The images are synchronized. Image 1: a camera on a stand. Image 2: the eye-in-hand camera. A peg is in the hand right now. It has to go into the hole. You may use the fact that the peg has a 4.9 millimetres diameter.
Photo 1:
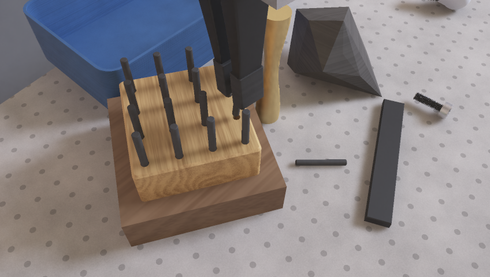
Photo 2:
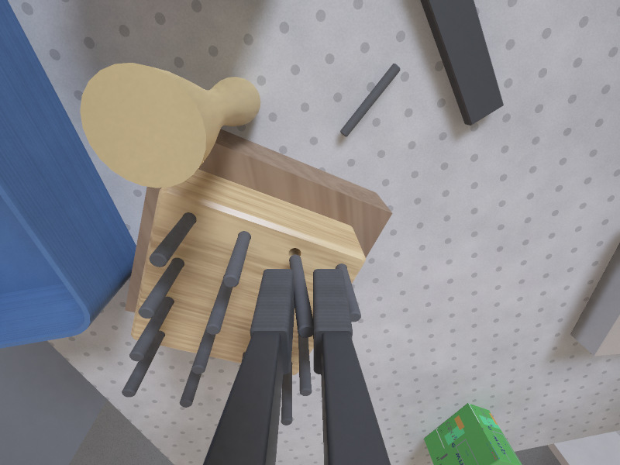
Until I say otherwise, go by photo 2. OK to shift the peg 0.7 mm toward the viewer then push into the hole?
Not yet. Swing the peg's back end 4° to the left and 3° away from the viewer, pivoting on its leading end. Then make that move, and push it straight in.
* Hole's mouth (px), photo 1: (236, 116)
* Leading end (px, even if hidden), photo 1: (235, 114)
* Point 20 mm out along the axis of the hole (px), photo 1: (236, 96)
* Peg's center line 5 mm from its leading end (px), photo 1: (236, 109)
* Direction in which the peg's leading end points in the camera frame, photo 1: [-0.10, 0.59, 0.80]
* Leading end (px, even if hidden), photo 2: (295, 259)
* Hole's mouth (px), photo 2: (294, 253)
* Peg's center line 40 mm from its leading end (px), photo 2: (306, 331)
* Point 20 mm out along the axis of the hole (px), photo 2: (295, 283)
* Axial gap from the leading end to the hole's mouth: 3.5 mm
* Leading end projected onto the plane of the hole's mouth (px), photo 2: (295, 254)
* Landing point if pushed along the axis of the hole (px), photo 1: (235, 117)
